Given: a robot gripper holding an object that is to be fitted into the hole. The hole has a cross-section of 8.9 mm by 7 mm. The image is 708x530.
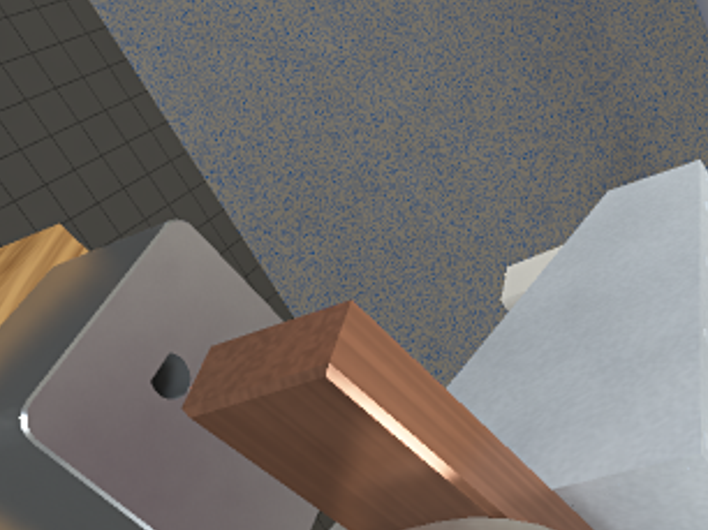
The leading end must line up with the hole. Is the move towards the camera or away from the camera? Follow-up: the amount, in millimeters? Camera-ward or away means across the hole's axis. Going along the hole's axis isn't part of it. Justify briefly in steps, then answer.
Leading end at (512,293), hole at (170,375)
Gap along the axis ≈ 74.1 mm
Pushed straight in, it lands at (164,402)
Its miss has a component of 13.3 px towards the camera
Scale that way ≈ 4.6 px/mm
Offset = 13.3 / 4.6 = 2.9 mm
Final answer: Away, 2.9 mm
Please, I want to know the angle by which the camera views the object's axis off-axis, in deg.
60°
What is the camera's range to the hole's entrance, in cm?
20.5 cm
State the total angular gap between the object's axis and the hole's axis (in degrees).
3°
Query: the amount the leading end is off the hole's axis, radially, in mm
5.3 mm
